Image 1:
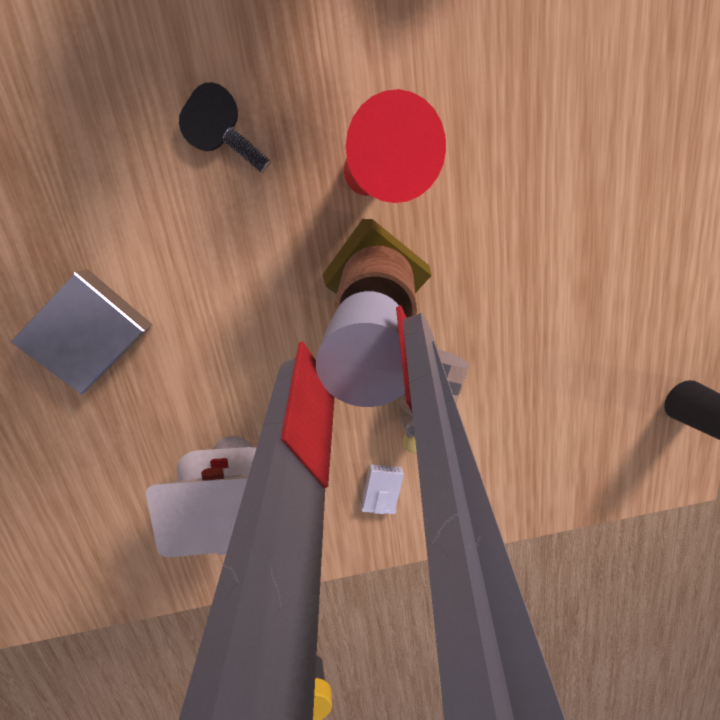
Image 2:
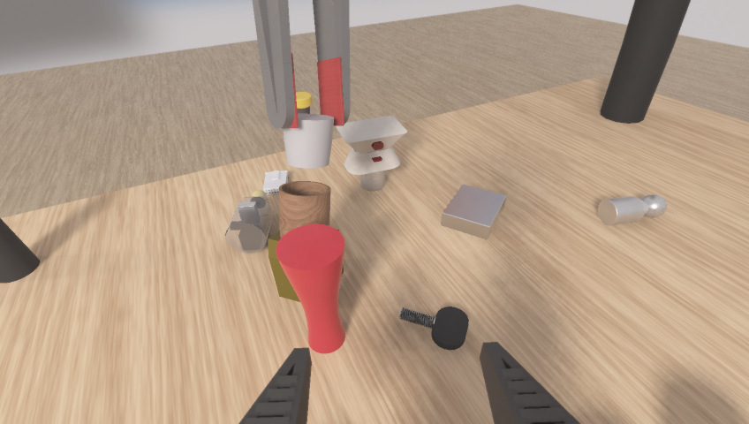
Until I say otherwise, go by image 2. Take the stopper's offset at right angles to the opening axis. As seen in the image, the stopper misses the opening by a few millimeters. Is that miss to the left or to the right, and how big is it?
To the right, 2 mm
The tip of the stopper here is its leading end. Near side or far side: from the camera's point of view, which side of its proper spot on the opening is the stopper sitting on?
Near side
